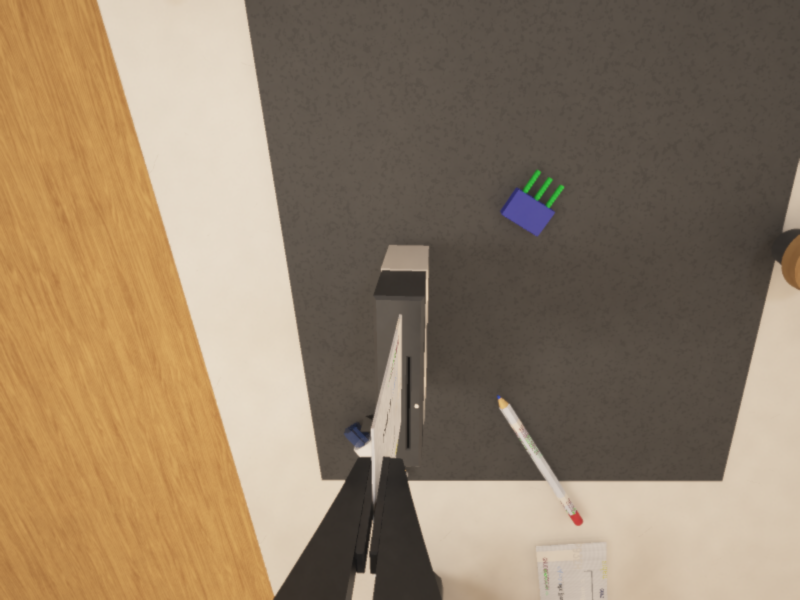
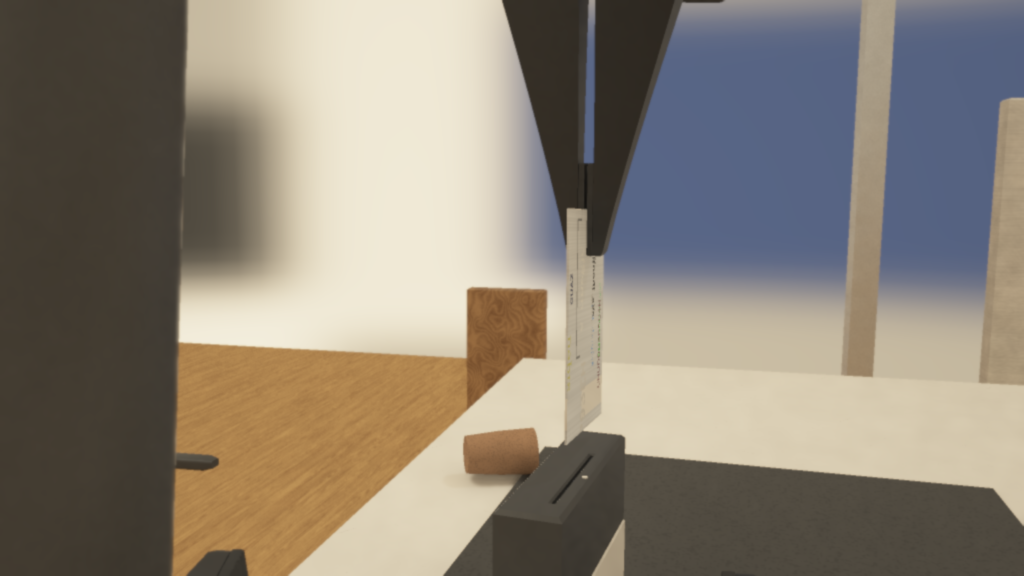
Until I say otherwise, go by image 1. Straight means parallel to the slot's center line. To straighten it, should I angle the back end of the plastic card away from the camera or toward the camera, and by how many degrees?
Away from the camera, 2.6 degrees
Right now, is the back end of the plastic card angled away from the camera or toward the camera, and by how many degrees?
Toward the camera, 2.6 degrees
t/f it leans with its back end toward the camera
true
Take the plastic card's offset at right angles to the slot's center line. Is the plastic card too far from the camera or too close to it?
Too close to the camera, by 26.3 mm.
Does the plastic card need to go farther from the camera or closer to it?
Farther from the camera, by 26.3 mm.
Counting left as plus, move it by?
-5.8 mm
